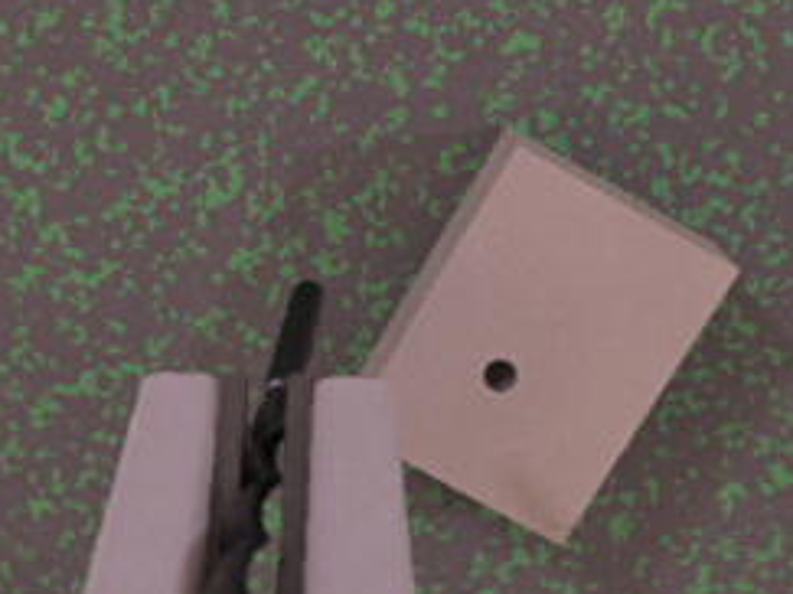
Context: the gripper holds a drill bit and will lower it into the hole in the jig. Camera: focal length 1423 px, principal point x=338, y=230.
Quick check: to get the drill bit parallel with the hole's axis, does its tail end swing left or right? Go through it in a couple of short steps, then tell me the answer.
Leading end at x=308, y=295
50 mm back along its center line: x=246, y=532
If it were straight, that would be at x=272, y=482
The difference has a component of 31.9 px left
At about 13.98 px/mm, that's 31.9 / 13.98 = 2.3 mm
Its tail end leans asin(2.3 / 50) = 3° that way, so its leading end points right
=> Right
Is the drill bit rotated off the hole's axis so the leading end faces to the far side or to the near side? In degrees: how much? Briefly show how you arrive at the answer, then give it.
If it were straight, the drill bit would be seen about 16° from end-on
It's seen about 21° from end-on
Its tail end leans 21 - 16 = 5° to the far side, so its leading end points to the near side
=> Near side, 5 deg
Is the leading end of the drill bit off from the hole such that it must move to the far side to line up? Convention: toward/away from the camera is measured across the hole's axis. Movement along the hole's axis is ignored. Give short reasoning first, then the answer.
Leading end at x=308, y=295, hole at x=500, y=376
Gap along the axis ≈ 31.6 mm
Pushed straight in, it lands at x=320, y=229
Its miss has a component of 159.5 px to the near side
Scale that way ≈ 7.53 px/mm
Offset = 159.5 / 7.53 = 21.2 mm
=> Yes
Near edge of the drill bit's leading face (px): x=306, y=279
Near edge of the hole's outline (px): x=499, y=359
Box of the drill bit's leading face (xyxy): [291, 279, 325, 311]
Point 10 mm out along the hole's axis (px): x=507, y=402
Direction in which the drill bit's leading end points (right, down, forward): [0.07, -0.30, 0.95]
